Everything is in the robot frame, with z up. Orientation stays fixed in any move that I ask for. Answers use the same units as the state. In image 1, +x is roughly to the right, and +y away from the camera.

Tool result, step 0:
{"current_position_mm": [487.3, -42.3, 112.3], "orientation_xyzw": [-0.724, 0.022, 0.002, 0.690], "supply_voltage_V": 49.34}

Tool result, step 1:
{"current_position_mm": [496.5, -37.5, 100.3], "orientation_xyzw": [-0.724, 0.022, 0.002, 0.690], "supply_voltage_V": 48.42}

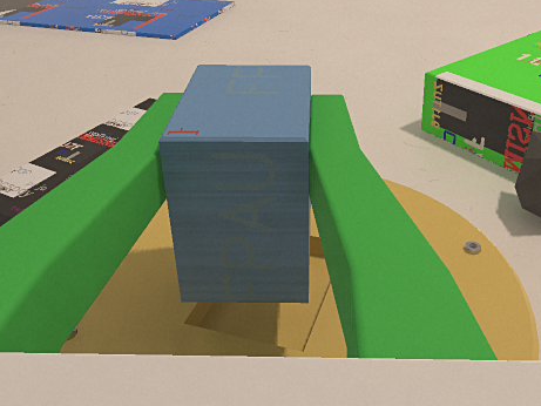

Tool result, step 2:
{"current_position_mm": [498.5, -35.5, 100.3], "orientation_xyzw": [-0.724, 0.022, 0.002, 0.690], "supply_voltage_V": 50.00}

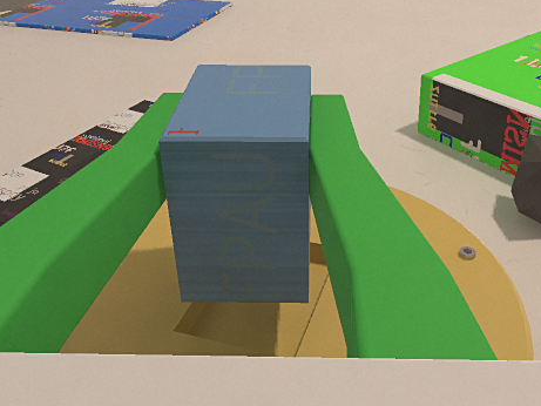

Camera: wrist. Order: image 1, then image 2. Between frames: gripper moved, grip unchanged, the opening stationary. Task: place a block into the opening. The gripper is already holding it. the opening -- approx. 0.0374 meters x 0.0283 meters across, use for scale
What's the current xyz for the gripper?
[498.5, -35.5, 100.3]
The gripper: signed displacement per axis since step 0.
[11.2, 6.8, -12.0]
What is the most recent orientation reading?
[-0.724, 0.022, 0.002, 0.690]
